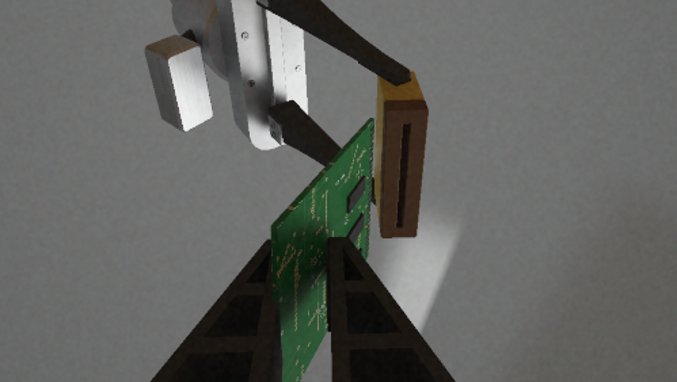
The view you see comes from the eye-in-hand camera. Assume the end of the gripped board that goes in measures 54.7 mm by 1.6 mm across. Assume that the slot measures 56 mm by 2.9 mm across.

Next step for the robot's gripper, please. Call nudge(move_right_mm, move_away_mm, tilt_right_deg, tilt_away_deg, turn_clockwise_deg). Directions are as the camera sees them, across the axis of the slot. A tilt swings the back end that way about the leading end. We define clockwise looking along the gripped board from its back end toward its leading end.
nudge(13.1, 22.2, 22, 15, 0)
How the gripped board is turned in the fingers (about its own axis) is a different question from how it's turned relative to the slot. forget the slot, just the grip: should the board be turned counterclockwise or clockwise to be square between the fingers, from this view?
counterclockwise
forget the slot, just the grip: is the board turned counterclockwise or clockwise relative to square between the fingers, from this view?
clockwise
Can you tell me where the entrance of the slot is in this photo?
(402, 179)
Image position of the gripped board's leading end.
(369, 190)
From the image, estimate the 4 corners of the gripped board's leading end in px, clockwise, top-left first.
(370, 119), (374, 120), (368, 253), (364, 252)
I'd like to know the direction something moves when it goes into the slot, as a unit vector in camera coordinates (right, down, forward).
[0.00, -0.50, 0.86]
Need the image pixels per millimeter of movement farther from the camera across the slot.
1.8
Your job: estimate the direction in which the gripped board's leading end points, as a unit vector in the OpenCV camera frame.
[0.42, -0.31, 0.85]
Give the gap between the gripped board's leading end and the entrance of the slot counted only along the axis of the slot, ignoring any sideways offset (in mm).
27.8 mm
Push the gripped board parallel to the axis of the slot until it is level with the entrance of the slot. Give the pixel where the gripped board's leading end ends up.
(363, 142)
